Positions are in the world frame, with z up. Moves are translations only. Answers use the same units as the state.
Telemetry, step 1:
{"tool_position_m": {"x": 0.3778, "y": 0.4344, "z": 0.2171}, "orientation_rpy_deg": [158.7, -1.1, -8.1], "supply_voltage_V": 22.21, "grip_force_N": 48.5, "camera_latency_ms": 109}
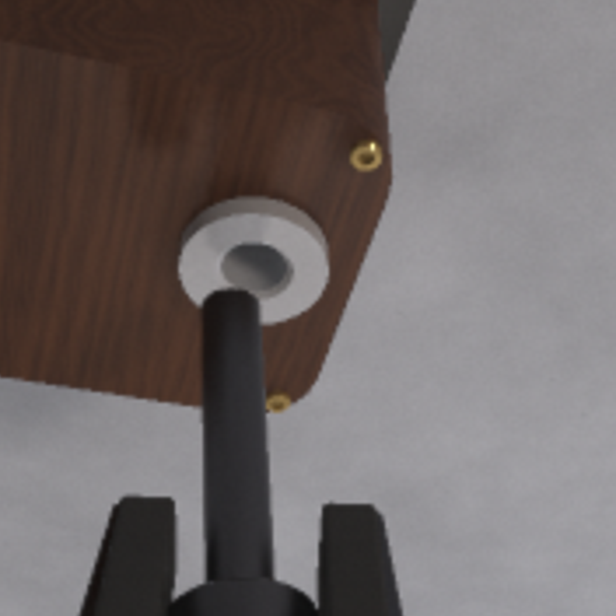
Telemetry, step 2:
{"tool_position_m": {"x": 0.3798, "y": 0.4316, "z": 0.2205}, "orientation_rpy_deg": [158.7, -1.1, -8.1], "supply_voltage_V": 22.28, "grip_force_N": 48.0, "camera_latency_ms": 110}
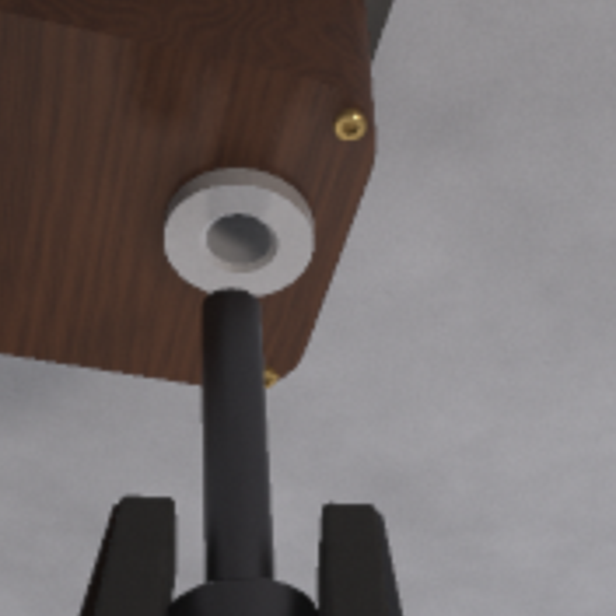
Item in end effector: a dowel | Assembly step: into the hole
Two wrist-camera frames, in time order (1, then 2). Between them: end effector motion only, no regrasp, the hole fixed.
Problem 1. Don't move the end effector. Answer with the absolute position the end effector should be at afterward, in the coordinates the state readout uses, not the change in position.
{"x": 0.3798, "y": 0.4316, "z": 0.2205}
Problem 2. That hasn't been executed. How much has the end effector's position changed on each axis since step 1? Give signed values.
{"x": 0.0020, "y": -0.0028, "z": 0.0034}
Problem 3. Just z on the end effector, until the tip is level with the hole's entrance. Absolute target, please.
{"x": 0.3798, "y": 0.4316, "z": 0.2077}
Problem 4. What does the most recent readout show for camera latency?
110 ms
